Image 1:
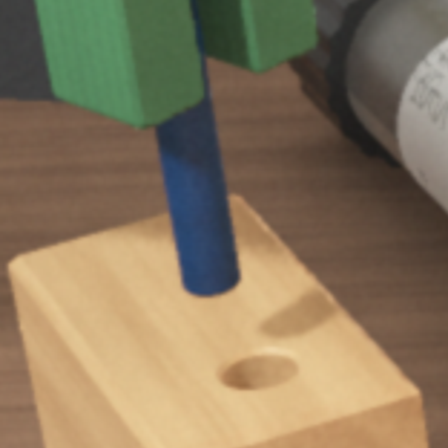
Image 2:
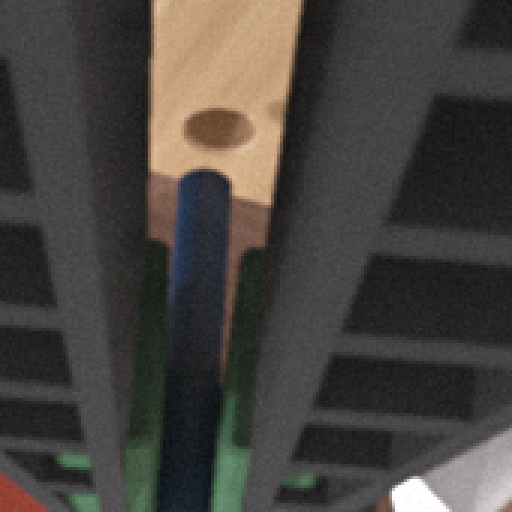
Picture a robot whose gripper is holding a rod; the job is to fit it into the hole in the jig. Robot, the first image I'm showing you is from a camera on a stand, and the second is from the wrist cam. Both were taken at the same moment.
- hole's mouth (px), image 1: (259, 368)
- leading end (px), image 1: (212, 286)
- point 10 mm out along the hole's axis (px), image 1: (241, 260)
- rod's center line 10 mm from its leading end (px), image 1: (193, 174)
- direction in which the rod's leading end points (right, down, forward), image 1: [0.13, 0.84, 0.52]
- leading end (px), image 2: (205, 180)
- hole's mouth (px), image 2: (220, 132)
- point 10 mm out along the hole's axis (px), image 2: (212, 228)
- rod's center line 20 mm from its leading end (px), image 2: (192, 383)
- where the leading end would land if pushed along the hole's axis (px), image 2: (211, 111)
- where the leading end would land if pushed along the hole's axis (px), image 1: (225, 363)

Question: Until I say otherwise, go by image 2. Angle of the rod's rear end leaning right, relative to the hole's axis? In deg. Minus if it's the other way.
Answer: 1

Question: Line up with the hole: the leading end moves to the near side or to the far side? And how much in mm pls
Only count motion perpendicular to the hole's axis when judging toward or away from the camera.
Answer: 3.2 mm to the far side

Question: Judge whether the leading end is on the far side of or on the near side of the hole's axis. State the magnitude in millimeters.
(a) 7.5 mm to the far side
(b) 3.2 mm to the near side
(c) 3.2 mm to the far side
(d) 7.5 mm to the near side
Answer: b

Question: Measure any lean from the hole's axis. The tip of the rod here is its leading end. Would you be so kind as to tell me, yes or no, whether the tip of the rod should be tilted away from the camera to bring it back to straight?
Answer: No

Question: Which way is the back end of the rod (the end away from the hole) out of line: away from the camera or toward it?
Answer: Toward it

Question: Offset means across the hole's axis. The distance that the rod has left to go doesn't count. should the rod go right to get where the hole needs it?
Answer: yes

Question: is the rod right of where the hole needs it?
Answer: no
